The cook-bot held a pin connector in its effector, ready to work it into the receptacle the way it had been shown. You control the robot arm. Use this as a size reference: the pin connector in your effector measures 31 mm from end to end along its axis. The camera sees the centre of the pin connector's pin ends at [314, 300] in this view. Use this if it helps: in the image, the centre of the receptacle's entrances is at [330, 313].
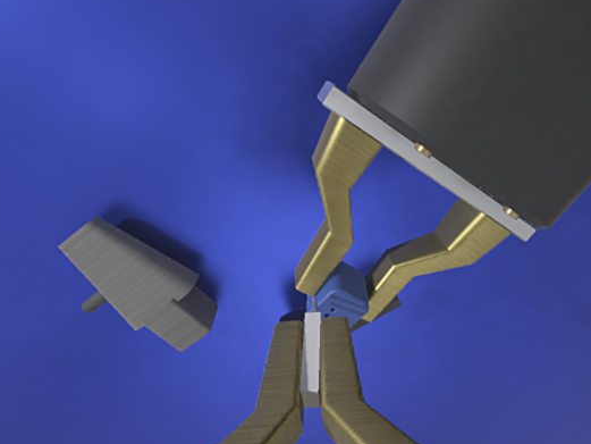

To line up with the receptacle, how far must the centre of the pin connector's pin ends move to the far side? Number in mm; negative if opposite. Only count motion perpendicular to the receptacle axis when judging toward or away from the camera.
9.1

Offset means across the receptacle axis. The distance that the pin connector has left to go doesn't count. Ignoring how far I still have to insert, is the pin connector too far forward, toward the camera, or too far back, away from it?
It's too far forward.

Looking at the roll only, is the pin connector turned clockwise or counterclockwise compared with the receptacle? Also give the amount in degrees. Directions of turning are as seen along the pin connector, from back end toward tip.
41 degrees counterclockwise

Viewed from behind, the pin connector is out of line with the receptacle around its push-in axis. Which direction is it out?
Counterclockwise

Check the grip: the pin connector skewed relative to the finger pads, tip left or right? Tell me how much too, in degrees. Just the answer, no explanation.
2 degrees right

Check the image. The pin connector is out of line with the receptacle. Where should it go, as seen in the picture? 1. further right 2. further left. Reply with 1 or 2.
1

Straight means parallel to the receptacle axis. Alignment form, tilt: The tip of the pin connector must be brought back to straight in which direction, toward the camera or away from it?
The tip must be brought back 2° away from the camera.

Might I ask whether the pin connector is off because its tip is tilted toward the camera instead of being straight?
Yes

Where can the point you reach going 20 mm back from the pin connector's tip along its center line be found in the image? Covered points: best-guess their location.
[312, 358]

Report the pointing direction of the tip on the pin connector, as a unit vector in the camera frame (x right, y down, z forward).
[-0.04, -0.53, 0.84]

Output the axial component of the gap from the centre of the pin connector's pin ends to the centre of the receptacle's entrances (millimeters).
2.8

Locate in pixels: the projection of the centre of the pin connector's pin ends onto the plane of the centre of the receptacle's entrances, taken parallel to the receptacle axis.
[315, 294]

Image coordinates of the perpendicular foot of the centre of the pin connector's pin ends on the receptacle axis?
[330, 319]
